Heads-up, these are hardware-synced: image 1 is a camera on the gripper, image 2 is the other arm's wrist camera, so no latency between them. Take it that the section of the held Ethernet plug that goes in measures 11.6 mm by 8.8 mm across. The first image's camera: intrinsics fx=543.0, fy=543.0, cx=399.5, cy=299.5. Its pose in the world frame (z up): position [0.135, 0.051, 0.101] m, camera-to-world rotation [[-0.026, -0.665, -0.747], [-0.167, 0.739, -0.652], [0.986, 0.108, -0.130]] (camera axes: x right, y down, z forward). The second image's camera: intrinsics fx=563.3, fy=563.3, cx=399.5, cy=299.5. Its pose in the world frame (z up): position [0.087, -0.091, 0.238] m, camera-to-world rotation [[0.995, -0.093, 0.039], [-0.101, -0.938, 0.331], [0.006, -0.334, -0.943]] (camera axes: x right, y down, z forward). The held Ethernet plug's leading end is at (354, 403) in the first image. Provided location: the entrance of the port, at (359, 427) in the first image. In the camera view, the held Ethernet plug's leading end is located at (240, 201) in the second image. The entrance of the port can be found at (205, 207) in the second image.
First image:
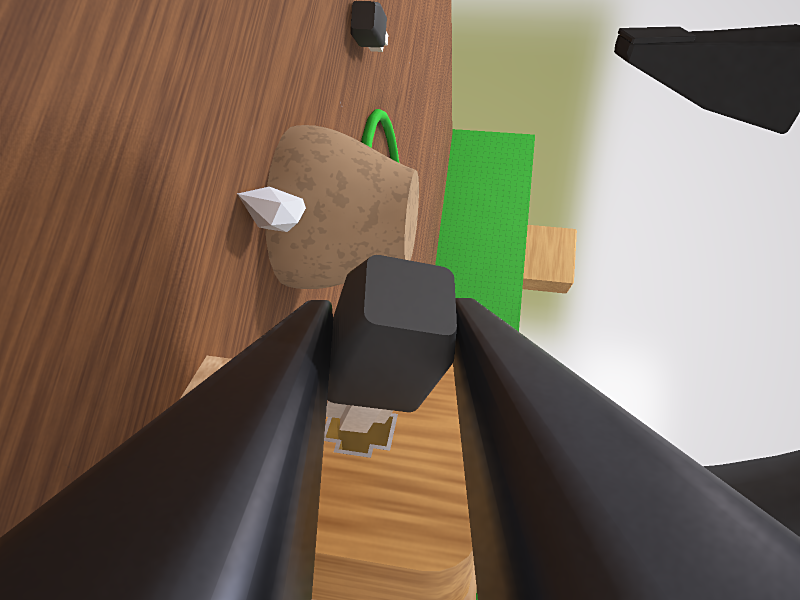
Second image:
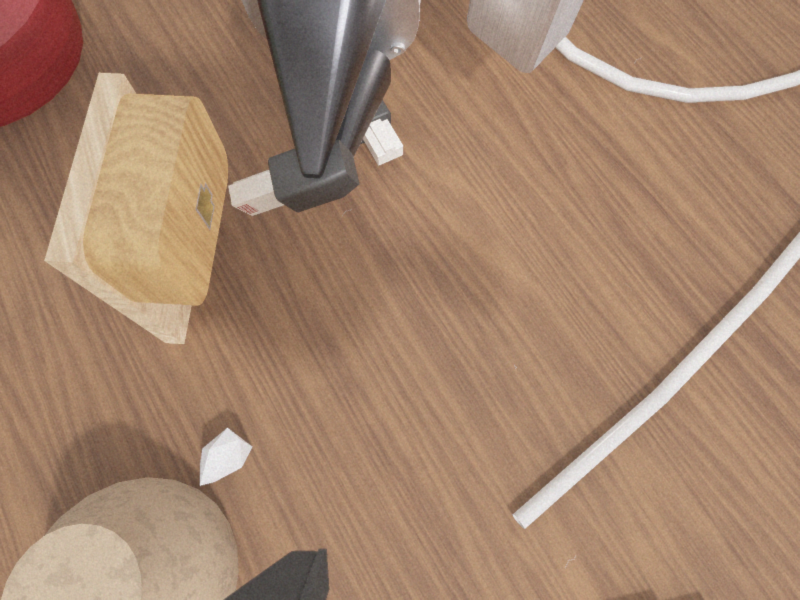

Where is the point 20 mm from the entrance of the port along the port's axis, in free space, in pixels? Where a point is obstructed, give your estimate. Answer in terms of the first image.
(354, 357)
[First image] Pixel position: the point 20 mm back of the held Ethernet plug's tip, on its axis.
(380, 354)
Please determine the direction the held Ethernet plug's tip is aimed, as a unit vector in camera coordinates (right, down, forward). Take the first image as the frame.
[-0.26, 0.54, 0.80]
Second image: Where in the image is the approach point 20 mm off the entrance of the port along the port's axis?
(269, 210)
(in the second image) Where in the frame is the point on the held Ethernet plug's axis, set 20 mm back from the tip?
(297, 181)
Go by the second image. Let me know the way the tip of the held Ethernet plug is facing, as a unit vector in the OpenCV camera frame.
[-0.94, 0.27, 0.23]
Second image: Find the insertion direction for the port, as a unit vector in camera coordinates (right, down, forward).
[-1.00, -0.05, 0.01]
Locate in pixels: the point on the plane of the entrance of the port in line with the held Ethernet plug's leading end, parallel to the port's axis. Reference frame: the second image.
(206, 199)
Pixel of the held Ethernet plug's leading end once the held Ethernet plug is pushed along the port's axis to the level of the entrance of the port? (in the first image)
(357, 437)
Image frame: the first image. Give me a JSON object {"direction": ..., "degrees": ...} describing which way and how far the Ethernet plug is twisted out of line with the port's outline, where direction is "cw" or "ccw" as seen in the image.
{"direction": "ccw", "degrees": 11.0}
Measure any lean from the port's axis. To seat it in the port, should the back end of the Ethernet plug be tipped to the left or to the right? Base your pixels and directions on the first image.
left
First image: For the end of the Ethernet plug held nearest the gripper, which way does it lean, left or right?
right
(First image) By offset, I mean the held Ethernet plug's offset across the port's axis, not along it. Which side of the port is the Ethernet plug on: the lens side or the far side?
the lens side
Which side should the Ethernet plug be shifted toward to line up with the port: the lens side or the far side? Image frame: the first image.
the far side
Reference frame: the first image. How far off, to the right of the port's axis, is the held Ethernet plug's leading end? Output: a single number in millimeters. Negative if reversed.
-1
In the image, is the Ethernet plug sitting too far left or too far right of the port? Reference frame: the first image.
Left
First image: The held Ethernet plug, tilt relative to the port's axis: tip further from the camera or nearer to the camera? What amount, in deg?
18.4° further
